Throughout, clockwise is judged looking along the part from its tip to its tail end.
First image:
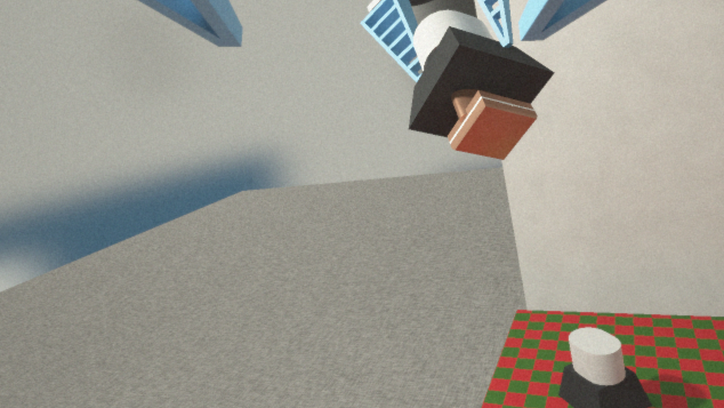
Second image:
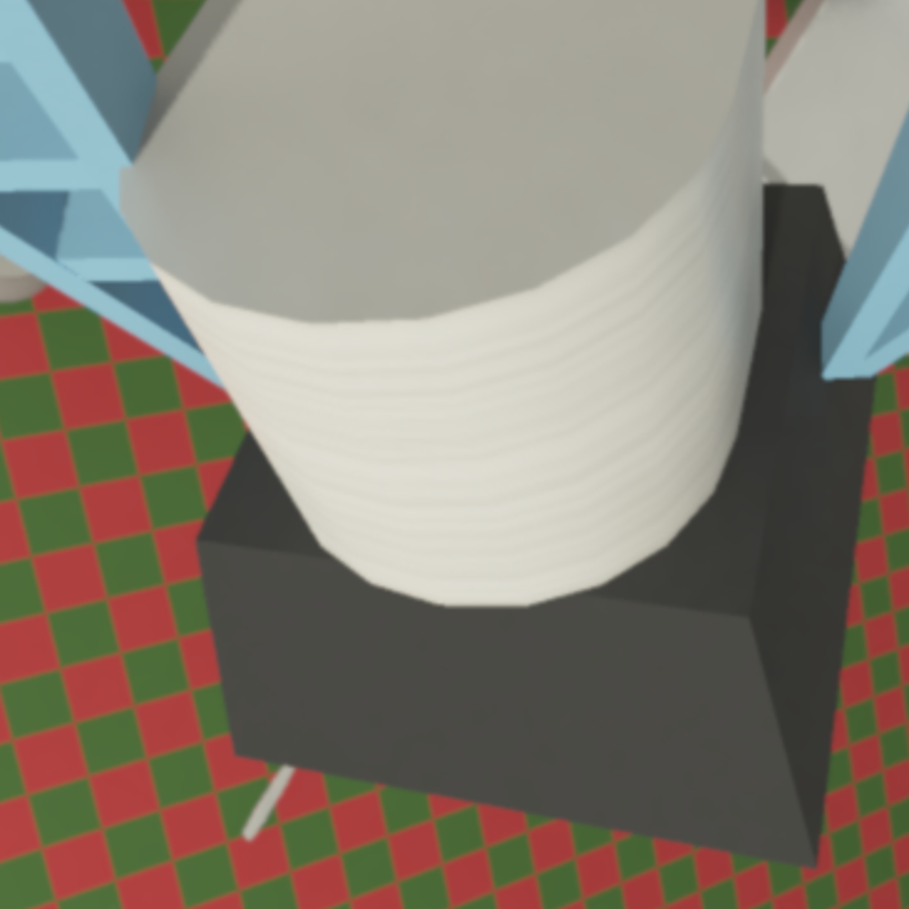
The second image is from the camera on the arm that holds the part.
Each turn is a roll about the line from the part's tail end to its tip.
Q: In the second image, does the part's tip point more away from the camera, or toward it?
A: away
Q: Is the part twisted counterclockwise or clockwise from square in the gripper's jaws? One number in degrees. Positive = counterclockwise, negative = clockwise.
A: 15
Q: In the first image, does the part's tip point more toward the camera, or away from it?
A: toward
